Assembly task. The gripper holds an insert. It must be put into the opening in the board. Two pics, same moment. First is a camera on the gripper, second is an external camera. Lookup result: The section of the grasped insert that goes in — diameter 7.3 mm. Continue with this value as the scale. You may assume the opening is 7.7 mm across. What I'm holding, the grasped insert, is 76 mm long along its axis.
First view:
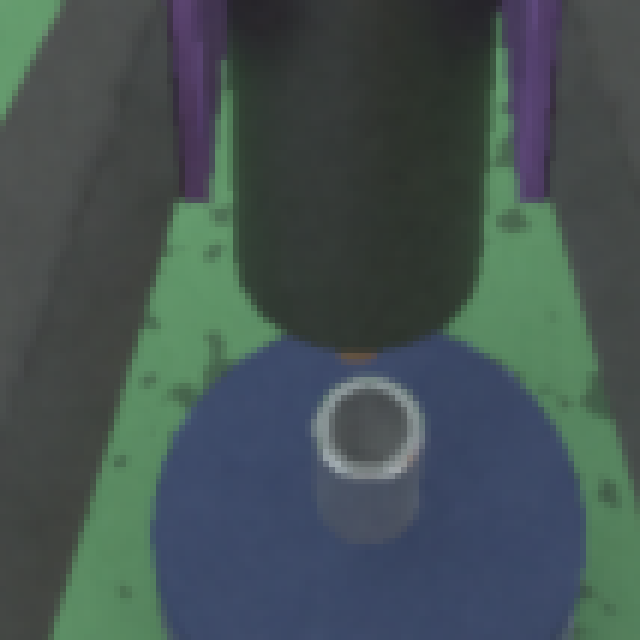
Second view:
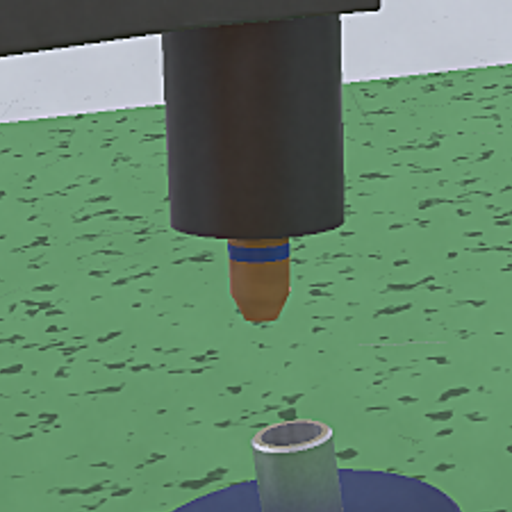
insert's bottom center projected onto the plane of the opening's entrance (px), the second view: [278, 434]
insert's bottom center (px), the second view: [261, 318]
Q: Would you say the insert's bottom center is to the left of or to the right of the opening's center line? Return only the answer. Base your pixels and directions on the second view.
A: left
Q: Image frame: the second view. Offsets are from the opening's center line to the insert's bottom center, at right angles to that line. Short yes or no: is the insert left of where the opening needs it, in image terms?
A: Yes
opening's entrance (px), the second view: [291, 434]
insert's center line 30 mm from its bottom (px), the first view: [361, 89]
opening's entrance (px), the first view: [368, 425]
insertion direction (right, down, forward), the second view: [0.10, 0.92, 0.38]
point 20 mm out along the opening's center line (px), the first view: [372, 303]
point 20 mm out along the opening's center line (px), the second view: [268, 280]
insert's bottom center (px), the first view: [356, 343]
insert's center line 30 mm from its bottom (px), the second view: [252, 69]
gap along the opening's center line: 15.2 mm
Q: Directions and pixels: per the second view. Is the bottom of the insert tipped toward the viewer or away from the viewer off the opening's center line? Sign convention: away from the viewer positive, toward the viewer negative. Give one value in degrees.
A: -4
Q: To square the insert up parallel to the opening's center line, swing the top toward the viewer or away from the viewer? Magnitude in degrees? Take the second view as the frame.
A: toward, 4°
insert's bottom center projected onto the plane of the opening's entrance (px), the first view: [354, 434]
